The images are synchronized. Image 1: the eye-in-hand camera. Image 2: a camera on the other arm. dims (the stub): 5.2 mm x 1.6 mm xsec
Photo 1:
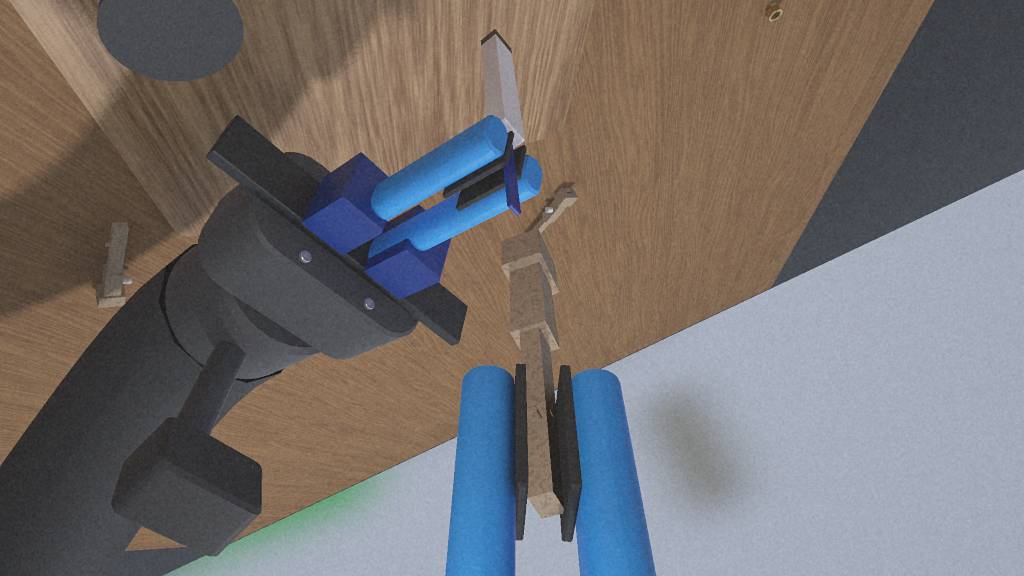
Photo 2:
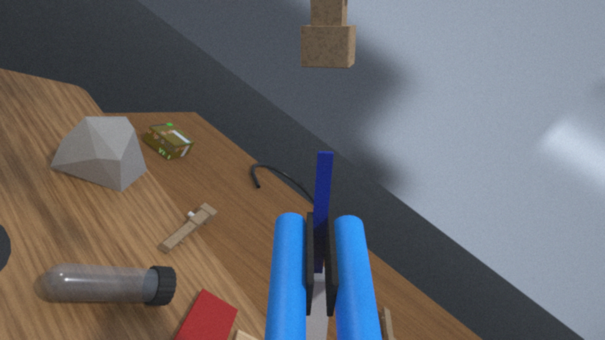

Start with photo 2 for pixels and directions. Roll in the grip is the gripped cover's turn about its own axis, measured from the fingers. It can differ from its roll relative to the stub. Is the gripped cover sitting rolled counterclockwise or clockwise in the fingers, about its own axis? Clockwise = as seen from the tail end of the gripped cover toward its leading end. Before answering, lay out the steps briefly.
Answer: Across its leading end, its midline runs from (305, 64) to (352, 66)
Square in the fingers, that would run from (309, 63) to (348, 67)
So it's rolled about 25° counterclockwise
Answer: counterclockwise
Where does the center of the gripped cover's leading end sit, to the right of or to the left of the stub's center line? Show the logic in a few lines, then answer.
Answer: Leading end at (328, 65), stub at (325, 151)
Gap along the axis ≈ 27.0 mm
Pushed straight on, it lands at (321, 147)
Its miss has a component of 4.2 px left
Scale that way ≈ 3.01 px/mm
Offset = 4.2 / 3.01 = 1.4 mm
Answer: left
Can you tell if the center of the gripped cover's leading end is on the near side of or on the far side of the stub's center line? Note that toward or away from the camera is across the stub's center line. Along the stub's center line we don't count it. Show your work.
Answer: Photo 2: leading end at (328, 65), stub at (325, 151)
Photo 1: leading end at (528, 254), stub at (514, 210)
Let g be the gap along the axis, d the offset away from photo 2's camera, and s the offset to the right in photo 2
s ≈ -1.4 mm
In photo 2 it looks 26.7 mm out along the axis: 0.94 g + 0.34 d = 26.7
In photo 1 it looks 2.7 mm across the axis (right is positive): 0.88 d + 0.47 s = 2.7
Solving: g = 27.0 mm, d = 3.8 mm
Answer: far side
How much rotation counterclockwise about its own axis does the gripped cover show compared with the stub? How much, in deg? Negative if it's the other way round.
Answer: -16
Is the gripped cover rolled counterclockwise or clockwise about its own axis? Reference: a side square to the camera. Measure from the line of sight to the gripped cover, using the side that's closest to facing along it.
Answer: clockwise
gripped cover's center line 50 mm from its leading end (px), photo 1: (538, 385)
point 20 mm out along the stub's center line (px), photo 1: (518, 248)
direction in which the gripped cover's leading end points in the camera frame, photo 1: [-0.02, -0.62, 0.78]
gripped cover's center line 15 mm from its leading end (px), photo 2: (329, 13)
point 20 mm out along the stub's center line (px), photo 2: (330, 90)
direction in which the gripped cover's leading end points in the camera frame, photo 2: [0.01, 0.92, 0.39]
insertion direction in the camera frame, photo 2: [-0.05, 0.92, 0.39]
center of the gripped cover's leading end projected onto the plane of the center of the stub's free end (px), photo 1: (521, 201)
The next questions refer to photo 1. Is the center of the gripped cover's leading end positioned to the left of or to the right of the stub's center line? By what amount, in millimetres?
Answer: right, 2.8 mm
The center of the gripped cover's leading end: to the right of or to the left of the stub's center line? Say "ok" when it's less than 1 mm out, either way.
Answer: right
